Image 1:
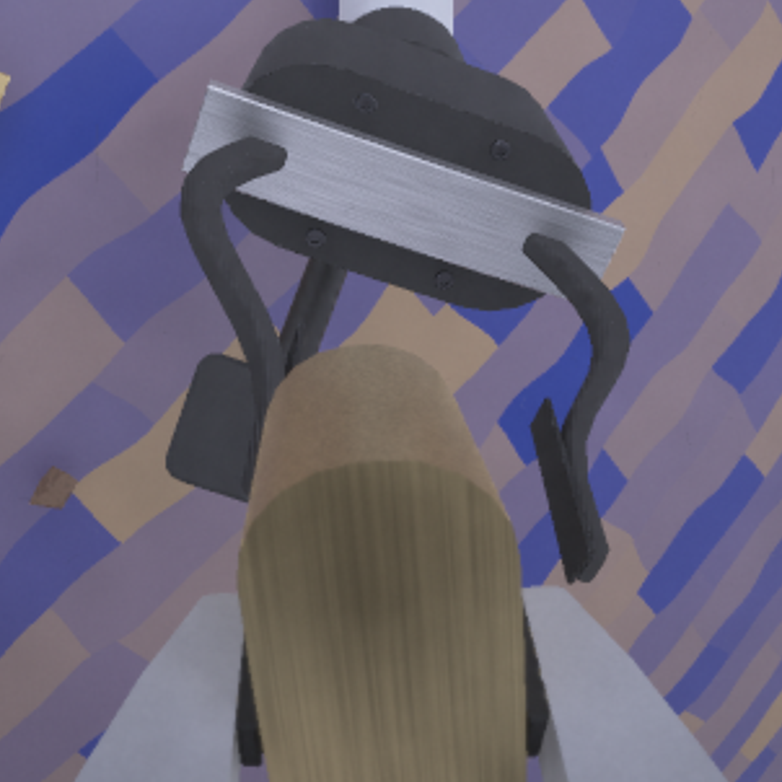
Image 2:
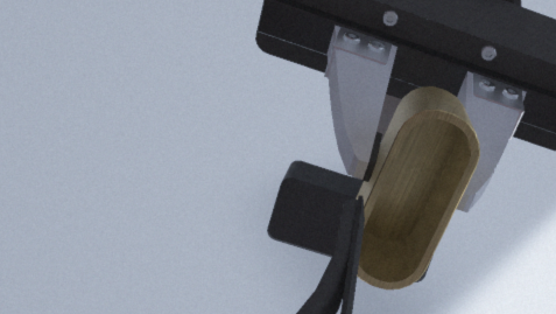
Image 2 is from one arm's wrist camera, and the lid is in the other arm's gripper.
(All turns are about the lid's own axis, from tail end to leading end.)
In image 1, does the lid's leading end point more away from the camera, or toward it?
away
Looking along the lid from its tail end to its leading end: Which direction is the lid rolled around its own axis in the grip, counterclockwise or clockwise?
counterclockwise
